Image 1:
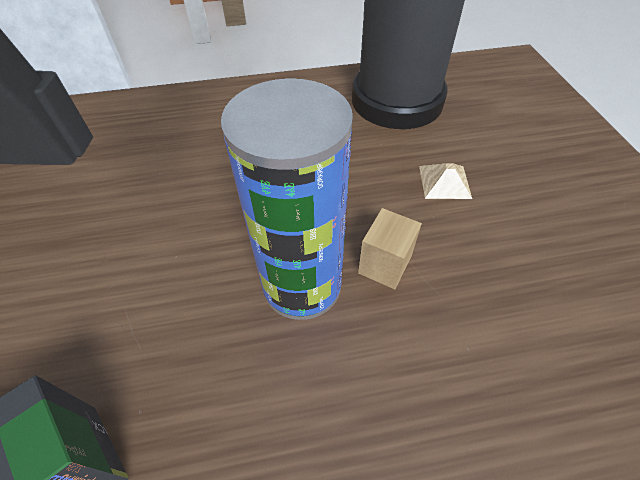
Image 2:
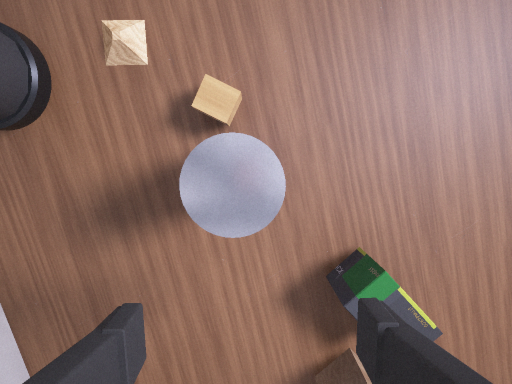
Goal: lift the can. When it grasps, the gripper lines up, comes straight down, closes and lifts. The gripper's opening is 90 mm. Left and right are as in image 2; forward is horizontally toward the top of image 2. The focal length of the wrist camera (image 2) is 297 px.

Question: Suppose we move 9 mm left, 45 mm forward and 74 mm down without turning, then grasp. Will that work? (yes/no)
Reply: yes
